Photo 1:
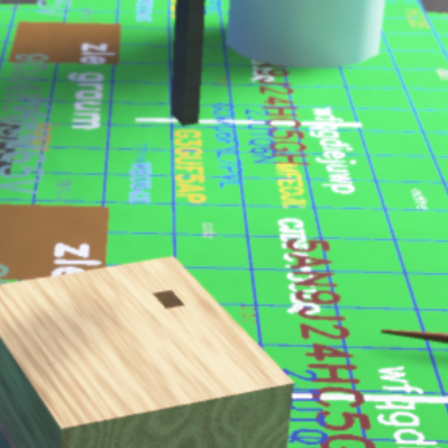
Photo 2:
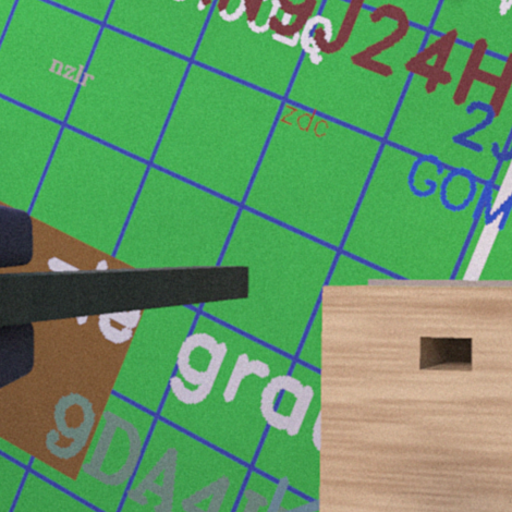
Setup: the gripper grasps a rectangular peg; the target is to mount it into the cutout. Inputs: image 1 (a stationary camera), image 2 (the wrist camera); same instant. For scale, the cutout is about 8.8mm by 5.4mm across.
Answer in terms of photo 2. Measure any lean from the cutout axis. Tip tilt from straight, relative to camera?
3° away from the camera.
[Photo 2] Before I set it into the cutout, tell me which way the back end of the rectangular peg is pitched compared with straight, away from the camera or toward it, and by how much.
Toward the camera by 3°
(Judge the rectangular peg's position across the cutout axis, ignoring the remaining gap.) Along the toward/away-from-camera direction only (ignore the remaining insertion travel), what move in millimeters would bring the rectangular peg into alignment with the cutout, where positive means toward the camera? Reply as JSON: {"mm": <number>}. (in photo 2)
{"mm": 19}
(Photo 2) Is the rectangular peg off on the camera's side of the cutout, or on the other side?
the other side
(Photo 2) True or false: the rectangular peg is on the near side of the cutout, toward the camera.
False
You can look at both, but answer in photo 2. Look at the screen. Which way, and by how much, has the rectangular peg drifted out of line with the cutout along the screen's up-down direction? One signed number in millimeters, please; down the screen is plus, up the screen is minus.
-14 mm
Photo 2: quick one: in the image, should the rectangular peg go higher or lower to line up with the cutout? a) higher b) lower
b
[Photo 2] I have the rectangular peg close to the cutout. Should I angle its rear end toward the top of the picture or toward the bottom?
Top
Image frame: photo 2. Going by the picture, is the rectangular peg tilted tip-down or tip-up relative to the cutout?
tip-up
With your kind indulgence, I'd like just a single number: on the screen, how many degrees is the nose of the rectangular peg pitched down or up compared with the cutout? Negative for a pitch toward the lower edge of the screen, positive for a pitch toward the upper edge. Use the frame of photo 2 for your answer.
+2°
